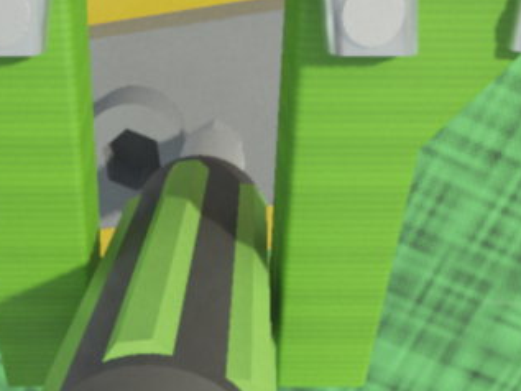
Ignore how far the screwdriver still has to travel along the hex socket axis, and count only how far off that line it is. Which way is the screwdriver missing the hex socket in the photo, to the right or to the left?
It's missing it to the right.
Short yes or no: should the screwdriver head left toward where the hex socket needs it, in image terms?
Yes
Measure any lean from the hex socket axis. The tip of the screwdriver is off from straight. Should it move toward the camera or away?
toward
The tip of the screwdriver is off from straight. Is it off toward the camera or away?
away
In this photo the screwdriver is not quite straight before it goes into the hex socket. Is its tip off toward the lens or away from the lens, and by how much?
Away from the lens, 5°
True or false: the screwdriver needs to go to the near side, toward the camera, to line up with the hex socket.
False
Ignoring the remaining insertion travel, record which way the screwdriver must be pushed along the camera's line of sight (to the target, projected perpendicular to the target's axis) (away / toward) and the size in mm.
Away, 3.1 mm
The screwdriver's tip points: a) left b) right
b
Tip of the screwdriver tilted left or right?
Right
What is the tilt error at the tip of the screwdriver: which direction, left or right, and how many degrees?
Right, 3°
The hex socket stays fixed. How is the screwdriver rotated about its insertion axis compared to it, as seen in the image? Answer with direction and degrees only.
clockwise 8 degrees
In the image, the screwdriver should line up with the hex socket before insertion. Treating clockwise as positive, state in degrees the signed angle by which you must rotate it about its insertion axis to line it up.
-8°
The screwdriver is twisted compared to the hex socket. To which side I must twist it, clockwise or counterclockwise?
Counterclockwise
